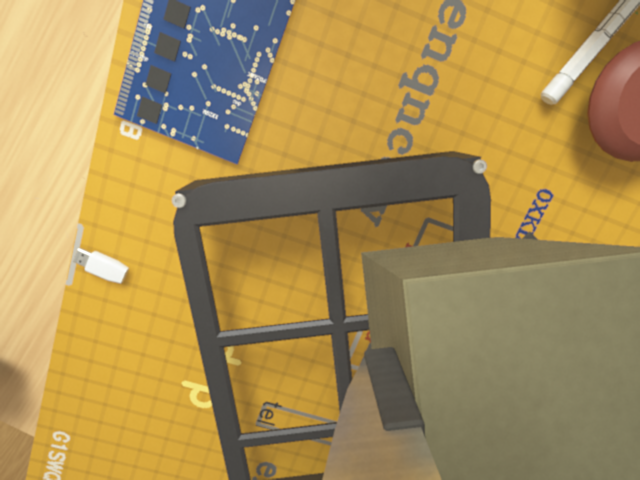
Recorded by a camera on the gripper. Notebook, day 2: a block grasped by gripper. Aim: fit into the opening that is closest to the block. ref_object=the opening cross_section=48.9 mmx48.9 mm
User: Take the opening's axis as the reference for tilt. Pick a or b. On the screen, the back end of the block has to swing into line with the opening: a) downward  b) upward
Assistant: a

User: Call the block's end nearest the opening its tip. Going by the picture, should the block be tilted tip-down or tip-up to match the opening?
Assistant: tip-up

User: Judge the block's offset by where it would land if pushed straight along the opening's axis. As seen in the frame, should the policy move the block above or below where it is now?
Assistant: Above

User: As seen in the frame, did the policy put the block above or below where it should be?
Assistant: Below

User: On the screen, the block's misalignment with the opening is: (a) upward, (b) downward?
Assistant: (b) downward

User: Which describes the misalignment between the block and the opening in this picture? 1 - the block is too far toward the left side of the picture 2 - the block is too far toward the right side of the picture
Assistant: 2

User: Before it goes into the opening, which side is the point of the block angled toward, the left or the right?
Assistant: It's angled toward the right.

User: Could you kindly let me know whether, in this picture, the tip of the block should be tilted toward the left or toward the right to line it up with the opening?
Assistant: The tip should be tilted toward the left.
